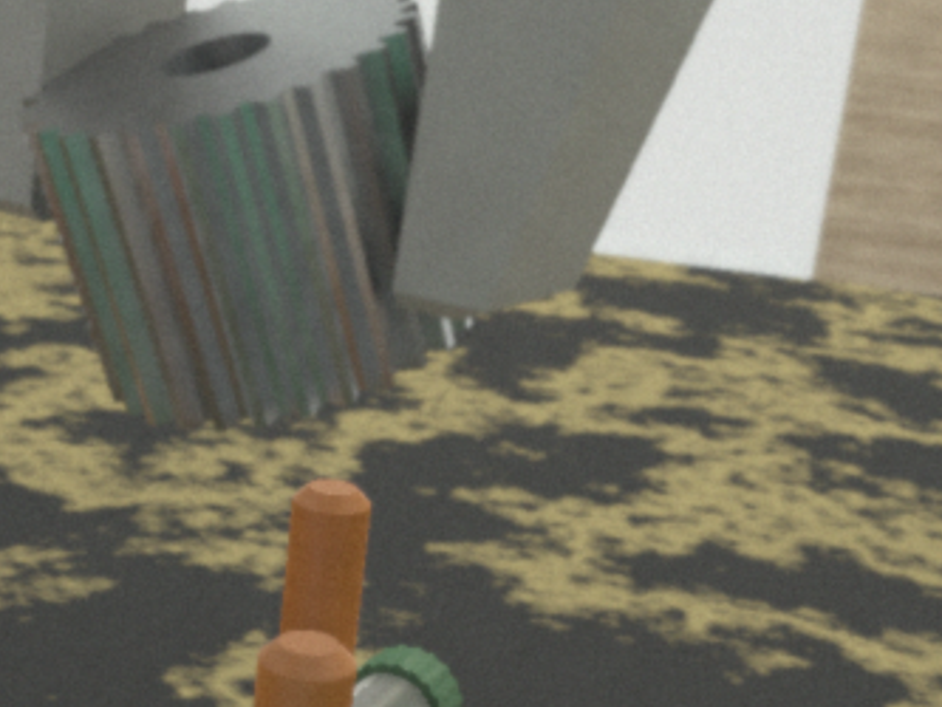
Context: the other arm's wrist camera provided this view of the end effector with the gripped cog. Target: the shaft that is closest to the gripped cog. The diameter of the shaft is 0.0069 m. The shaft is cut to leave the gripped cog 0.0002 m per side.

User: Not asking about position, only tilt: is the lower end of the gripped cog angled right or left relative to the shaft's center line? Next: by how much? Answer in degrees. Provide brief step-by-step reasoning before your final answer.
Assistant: Lower end at (290, 333)
10 mm back along its center line: (252, 193)
If it were straight, that would be at (304, 181)
The difference has a component of 49.4 px left
At about 15.72 px/mm, that's 49.4 / 15.72 = 3.1 mm
Its rear end leans asin(3.1 / 10) = 18° that way, so its lower end points right
So: 18 degrees right

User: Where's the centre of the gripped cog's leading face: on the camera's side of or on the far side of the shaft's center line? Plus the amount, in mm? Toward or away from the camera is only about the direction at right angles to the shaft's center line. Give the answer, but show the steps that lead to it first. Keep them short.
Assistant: Lower end at (290, 333), shaft at (309, 642)
Gap along the axis ≈ 21.2 mm
Pushed straight on, it lands at (263, 629)
Its miss has a component of 8.9 px away from the camera
Scale that way ≈ 5.72 px/mm
Offset = 8.9 / 5.72 = 1.6 mm
So: 1.6 mm to the far side

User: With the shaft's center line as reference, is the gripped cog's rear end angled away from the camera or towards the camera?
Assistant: Towards

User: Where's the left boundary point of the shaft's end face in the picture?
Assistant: (278, 639)

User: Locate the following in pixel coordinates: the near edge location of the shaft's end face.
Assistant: (308, 655)

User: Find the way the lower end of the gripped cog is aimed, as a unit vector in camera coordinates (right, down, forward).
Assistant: [0.27, 0.84, 0.47]
